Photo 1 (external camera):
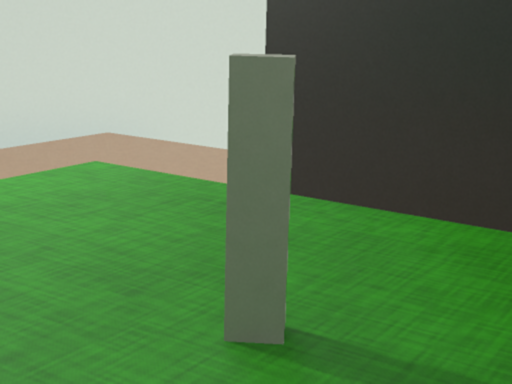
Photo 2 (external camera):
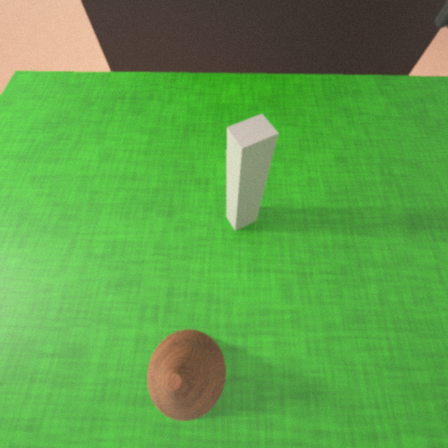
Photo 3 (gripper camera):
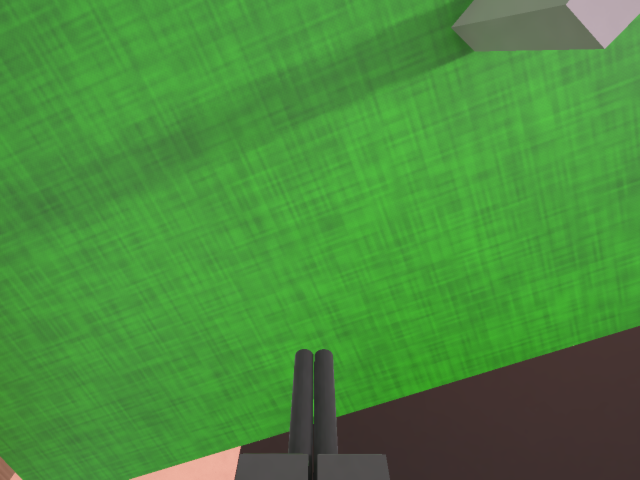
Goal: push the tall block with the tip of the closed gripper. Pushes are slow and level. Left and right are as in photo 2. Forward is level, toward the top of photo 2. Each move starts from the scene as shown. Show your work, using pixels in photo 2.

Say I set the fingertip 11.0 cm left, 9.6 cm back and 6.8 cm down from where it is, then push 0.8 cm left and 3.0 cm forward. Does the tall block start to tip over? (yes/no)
Center of mass: [245, 186]
Path: [263, 213] to [250, 177]
The push is 6.3 cm up, and the edge of the base is 0.9 cm past the center of mass.
Tipping takes table friction over about 0.1, and most tables have more.
Answer: yes

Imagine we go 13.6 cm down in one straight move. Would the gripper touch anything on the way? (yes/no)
Path of the gripper's tip: [445, 24] to [347, 165]
Height above the table: 13.0 cm to -0.5 cm
After 13.1 cm, a finger hits the table at [353, 159].
Answer: yes

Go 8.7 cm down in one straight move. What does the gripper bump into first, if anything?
Path of the gripper's tip: [445, 24] to [371, 131]
Height above the table: 13.0 cm to 4.4 cm
Nothing is in the way.
Answer: Nothing
